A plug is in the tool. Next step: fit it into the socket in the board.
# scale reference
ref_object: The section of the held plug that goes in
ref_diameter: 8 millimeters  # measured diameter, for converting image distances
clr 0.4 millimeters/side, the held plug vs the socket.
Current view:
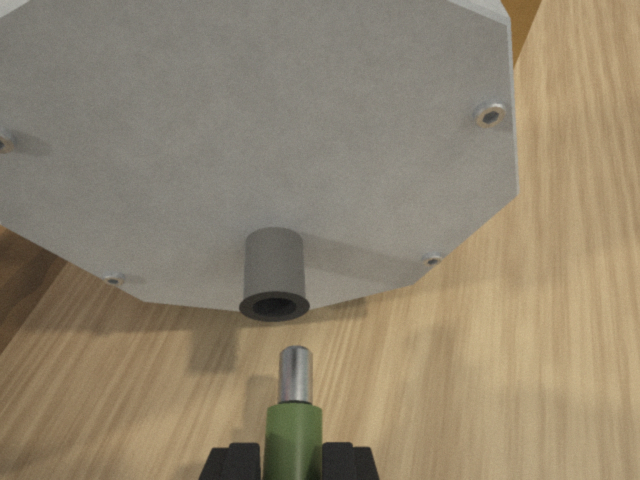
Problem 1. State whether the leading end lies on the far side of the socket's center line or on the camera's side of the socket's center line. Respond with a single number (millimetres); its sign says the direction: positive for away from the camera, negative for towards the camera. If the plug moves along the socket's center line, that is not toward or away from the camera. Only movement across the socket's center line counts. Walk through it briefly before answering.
Leading end at (296, 349), socket at (274, 307)
Gap along the axis ≈ 0.3 mm
Pushed straight in, it lands at (296, 348)
Its miss has a component of 41.2 px away from the camera
Scale that way ≈ 1.77 px/mm
Offset = 41.2 / 1.77 = 23.3 mm
=> 23.3
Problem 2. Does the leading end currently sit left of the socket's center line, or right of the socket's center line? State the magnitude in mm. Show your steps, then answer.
Leading end at (296, 349), socket at (274, 307)
Gap along the axis ≈ 0.3 mm
Pushed straight in, it lands at (296, 348)
Its miss has a component of 20.6 px right
Scale that way ≈ 4.6 px/mm
Offset = 20.6 / 4.6 = 4.5 mm
=> 4.5 mm right
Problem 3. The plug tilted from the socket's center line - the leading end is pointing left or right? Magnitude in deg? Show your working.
Leading end at (296, 349)
20 mm back along its center line: (293, 439)
If it were straight, that would be at (299, 440)
The difference has a component of 6.2 px left
At about 4.68 px/mm, that's 6.2 / 4.68 = 1.3 mm
Its tail end leans asin(1.3 / 20) = 4° that way, so its leading end points right
=> 4° right
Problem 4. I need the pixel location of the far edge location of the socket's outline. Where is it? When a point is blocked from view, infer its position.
(275, 316)
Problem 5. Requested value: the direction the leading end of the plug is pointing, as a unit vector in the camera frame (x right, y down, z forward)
[0.00, -0.82, 0.58]
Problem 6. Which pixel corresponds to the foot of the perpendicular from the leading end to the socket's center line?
(274, 309)
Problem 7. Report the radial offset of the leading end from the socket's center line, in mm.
23.6
